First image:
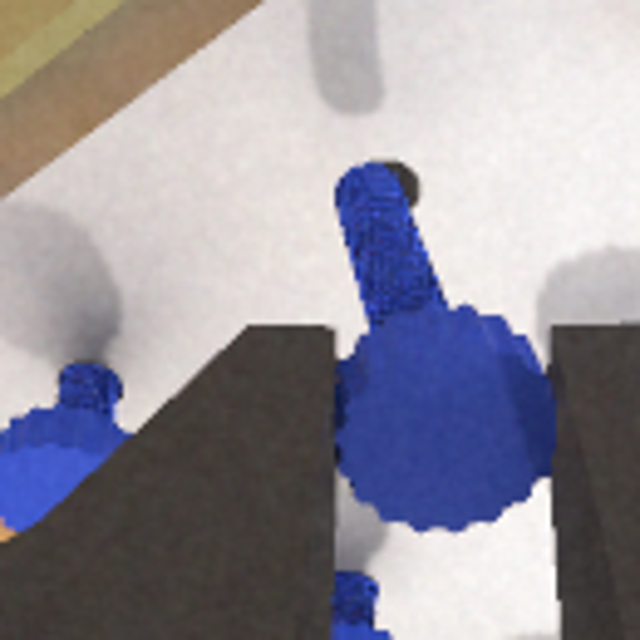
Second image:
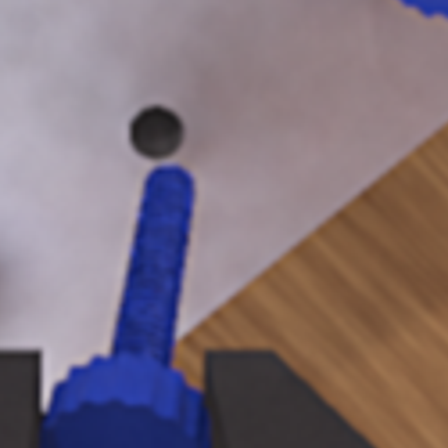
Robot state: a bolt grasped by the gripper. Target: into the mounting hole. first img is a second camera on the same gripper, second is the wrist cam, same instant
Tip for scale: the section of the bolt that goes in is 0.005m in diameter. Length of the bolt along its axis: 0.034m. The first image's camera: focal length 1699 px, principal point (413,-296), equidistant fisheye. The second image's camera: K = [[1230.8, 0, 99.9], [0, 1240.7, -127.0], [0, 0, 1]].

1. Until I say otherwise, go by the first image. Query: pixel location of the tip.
(367,193)
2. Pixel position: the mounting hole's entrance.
(384,189)
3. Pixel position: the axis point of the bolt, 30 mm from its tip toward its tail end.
(437,400)
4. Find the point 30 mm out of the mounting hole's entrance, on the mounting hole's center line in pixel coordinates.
(377,468)
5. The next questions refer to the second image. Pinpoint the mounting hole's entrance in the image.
(156,133)
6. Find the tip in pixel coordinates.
(170,185)
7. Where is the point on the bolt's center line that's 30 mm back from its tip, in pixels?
(129,423)
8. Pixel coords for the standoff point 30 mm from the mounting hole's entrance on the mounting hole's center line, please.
(175,269)
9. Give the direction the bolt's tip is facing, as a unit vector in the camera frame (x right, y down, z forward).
[0.15, -0.32, 0.94]
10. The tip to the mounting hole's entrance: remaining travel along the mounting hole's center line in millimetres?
5.2 mm
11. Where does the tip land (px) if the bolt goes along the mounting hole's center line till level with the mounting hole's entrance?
(167,165)
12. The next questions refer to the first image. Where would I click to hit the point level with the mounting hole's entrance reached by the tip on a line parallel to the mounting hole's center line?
(369,153)
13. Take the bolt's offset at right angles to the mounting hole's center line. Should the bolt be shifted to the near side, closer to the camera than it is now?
No
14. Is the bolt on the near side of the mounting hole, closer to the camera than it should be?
Yes
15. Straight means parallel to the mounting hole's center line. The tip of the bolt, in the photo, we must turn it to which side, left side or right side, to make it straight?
right
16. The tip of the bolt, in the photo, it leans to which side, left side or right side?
left
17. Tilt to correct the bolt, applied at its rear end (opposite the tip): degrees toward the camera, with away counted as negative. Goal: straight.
-12°
